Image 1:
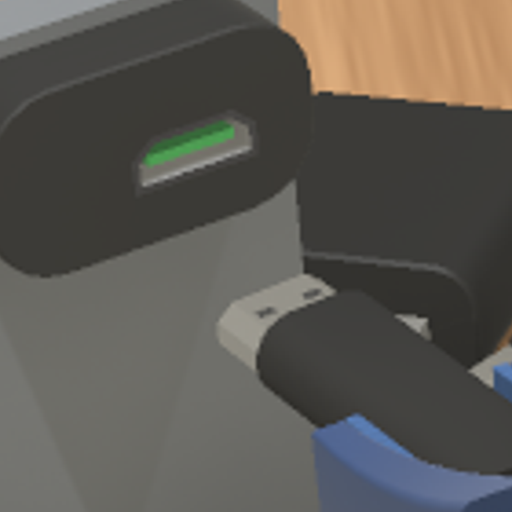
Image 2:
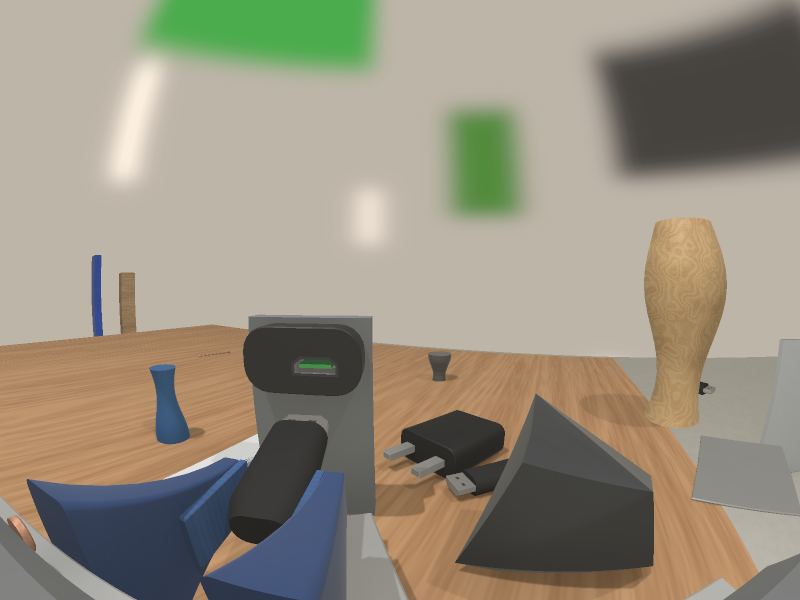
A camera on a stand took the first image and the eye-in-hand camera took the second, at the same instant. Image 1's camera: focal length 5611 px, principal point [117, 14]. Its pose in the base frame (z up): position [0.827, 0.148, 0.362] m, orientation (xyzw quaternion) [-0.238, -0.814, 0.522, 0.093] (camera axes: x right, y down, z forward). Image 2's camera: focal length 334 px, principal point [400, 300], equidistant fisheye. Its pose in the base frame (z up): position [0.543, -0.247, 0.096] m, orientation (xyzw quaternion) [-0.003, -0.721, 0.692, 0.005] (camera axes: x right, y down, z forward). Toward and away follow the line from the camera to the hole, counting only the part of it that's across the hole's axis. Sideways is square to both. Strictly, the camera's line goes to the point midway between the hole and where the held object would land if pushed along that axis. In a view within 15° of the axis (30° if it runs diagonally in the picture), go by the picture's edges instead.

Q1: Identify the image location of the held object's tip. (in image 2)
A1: [305, 421]

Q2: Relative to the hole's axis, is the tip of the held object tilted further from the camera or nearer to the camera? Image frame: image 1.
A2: nearer

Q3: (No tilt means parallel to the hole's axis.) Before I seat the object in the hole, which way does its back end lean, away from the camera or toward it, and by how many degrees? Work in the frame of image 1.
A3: Away from the camera, by 5 degrees.

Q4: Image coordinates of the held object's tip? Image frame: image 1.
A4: [268, 303]

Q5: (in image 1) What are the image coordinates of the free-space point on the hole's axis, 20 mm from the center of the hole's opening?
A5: [284, 215]

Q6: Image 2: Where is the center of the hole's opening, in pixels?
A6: [314, 366]

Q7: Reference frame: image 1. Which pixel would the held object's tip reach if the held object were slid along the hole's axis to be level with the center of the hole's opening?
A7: [204, 255]

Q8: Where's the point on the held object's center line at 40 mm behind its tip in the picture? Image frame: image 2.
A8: [269, 507]

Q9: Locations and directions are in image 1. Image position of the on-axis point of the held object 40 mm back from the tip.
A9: [477, 463]

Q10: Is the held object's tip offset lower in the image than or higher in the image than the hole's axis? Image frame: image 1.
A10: lower

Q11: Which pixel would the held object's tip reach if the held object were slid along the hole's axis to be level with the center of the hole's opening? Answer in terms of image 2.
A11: [316, 405]

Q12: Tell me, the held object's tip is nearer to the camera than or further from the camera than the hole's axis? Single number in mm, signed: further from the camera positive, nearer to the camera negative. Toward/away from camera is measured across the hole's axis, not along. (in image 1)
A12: 10

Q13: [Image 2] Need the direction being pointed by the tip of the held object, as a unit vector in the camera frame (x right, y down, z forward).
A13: [-0.07, -0.11, 0.99]

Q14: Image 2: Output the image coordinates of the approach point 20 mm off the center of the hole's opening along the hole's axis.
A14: [297, 383]

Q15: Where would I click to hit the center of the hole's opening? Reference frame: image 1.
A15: [194, 149]

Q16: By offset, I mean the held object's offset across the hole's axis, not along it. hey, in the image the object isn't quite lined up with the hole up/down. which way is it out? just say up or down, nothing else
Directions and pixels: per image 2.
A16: down

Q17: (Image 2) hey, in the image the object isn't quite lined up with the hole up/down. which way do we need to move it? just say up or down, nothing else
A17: up
